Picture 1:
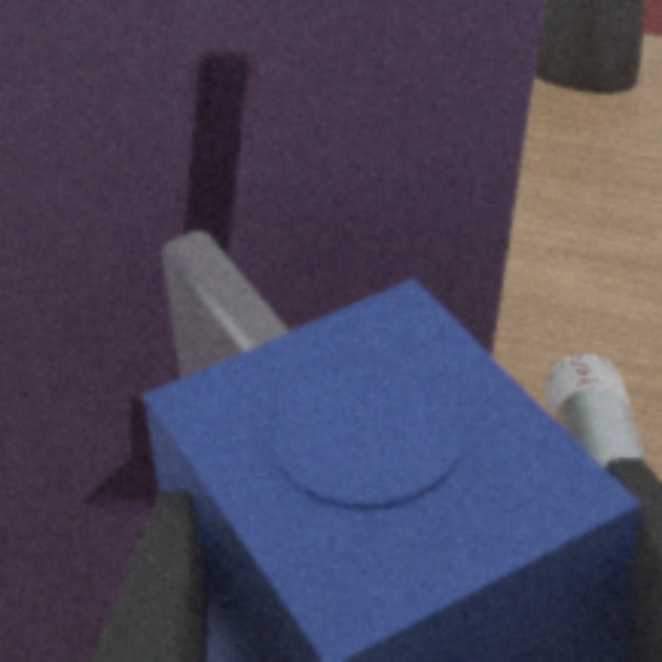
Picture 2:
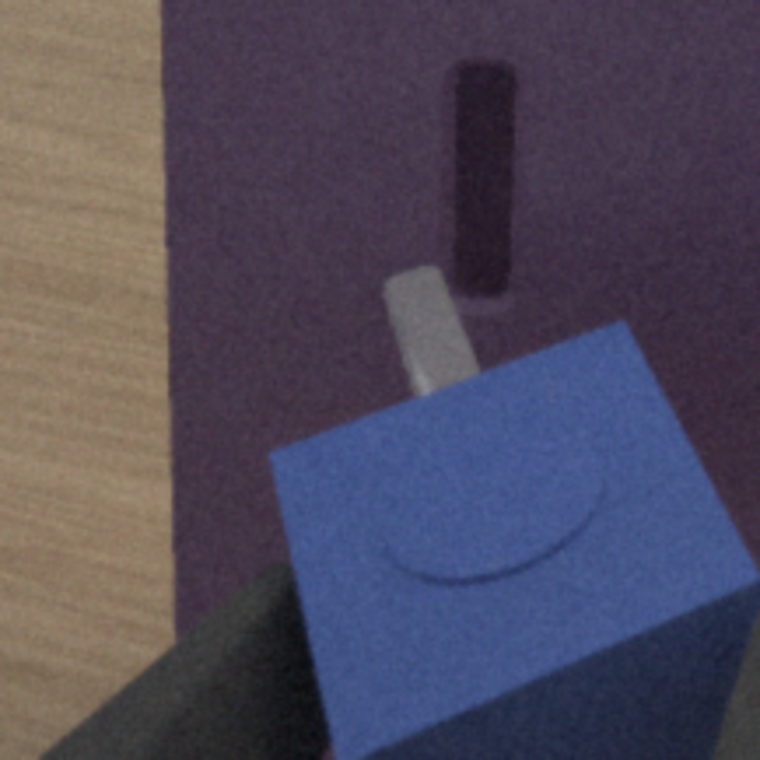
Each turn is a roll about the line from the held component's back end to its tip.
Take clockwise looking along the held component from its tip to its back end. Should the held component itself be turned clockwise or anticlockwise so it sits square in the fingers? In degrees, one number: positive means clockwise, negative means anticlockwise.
-2

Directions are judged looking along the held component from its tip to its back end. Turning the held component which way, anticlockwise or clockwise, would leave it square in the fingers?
anticlockwise

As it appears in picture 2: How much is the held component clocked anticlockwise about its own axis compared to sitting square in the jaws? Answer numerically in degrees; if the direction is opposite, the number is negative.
2
